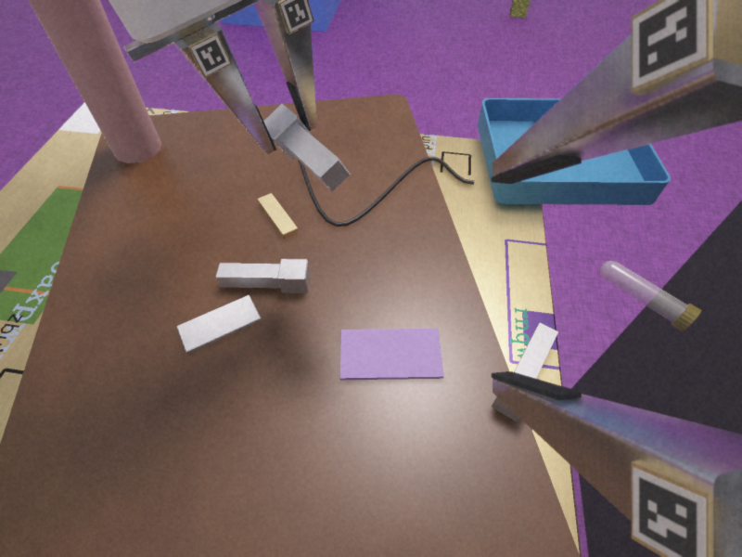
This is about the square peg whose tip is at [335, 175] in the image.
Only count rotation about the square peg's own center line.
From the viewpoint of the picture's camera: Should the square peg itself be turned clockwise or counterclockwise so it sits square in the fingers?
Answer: clockwise
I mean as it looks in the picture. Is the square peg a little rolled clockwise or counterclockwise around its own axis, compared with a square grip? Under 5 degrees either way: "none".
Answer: counterclockwise
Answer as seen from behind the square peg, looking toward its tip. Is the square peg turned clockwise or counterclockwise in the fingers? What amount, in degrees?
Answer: 16 degrees clockwise
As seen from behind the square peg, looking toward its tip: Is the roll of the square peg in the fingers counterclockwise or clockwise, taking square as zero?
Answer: clockwise
